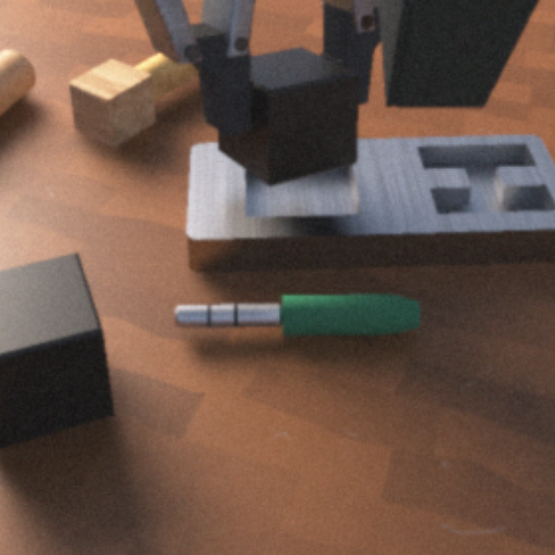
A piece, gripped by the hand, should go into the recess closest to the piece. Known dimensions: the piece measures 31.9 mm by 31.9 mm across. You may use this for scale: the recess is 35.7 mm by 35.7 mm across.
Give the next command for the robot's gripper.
Tilt the piece's tail end 11 deg towards the camera, pivoting on its leading end. Turn it 29 deg clockwise, as seen from its tail end. Shift the piece 4.5 mm right and 3.1 mm away from the camera. Then guide it straight in.
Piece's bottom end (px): (286, 159)
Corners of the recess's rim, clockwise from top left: (244, 152), (349, 149), (361, 214), (246, 217)
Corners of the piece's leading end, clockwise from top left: (222, 153), (300, 134), (352, 165), (270, 187)
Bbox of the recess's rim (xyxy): [244, 149, 361, 217]
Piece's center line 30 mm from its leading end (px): (286, 69)
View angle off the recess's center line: 54 deg
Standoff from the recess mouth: 11.0 mm
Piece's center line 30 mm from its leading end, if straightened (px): (286, 76)
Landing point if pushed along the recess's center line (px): (286, 187)
